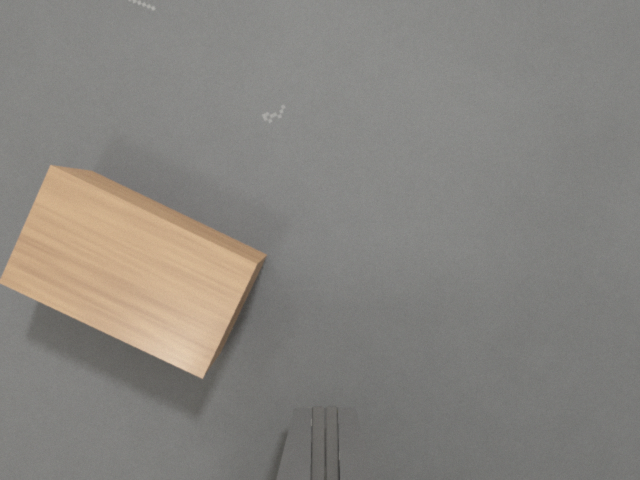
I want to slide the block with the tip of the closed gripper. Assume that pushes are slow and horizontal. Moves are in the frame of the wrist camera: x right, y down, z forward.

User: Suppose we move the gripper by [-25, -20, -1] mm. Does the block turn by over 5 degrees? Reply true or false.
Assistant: false
